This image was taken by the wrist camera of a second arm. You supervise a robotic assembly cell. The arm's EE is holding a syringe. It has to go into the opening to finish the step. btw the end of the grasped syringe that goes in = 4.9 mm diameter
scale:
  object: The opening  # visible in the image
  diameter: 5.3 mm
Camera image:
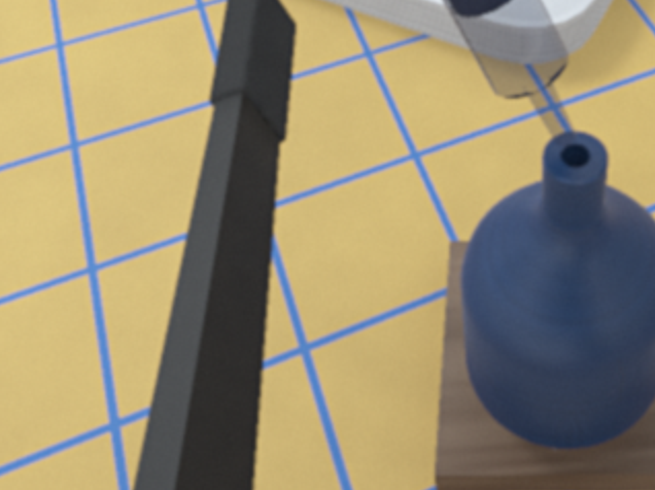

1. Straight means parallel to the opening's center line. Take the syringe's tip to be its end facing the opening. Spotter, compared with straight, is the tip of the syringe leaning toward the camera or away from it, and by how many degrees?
Toward the camera, 9.2°
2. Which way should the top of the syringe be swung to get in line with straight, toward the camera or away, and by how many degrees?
Toward the camera, 9.2°
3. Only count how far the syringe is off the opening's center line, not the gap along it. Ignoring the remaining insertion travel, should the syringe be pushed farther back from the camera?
No.
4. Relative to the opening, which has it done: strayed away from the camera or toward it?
away
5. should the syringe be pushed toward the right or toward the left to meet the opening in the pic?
toward the right
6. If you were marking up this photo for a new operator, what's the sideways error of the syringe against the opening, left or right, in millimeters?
Left, 2 mm
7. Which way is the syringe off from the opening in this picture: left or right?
left
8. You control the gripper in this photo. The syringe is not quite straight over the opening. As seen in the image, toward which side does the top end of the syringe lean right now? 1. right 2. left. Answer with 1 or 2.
2
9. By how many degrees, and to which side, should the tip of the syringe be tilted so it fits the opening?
24.2° to the left
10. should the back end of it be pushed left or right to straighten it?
right
